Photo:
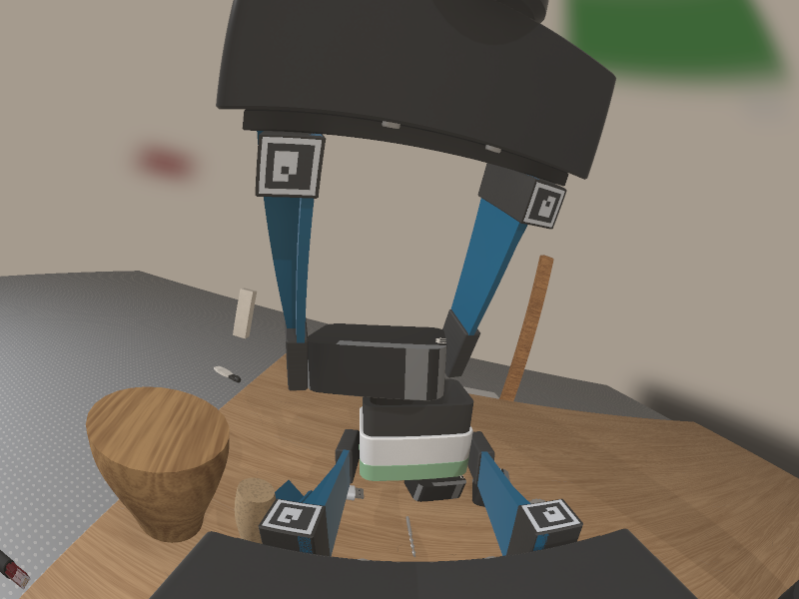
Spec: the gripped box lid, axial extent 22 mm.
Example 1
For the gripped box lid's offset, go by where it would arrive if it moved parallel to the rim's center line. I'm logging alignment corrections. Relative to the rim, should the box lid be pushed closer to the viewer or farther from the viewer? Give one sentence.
It should be pushed farther from the viewer.

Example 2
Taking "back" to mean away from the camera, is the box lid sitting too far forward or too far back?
too far forward

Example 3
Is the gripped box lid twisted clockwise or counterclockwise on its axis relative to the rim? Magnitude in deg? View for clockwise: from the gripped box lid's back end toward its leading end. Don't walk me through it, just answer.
12.0° clockwise

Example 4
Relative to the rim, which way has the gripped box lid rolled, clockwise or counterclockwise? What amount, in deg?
12.0° clockwise

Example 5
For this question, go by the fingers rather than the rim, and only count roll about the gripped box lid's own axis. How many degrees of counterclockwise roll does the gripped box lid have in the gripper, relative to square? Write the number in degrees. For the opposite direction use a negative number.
-25.7

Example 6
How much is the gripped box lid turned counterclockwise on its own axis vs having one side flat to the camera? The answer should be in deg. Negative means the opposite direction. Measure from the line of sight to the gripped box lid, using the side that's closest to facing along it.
-8.9

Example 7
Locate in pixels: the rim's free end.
[415, 391]

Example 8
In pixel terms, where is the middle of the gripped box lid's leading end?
[378, 379]

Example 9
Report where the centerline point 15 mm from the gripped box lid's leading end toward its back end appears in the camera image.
[378, 349]

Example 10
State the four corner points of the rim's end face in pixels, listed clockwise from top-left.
[362, 379], [456, 378], [476, 404], [363, 407]

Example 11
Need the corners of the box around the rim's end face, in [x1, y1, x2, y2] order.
[362, 378, 476, 407]

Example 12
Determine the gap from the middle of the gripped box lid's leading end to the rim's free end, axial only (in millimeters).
12.7

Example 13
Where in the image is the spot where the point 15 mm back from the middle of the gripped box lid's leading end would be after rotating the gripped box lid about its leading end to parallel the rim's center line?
[379, 349]

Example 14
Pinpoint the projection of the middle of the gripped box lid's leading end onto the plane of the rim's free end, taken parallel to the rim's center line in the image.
[377, 403]

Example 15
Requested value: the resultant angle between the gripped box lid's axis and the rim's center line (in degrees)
1.4
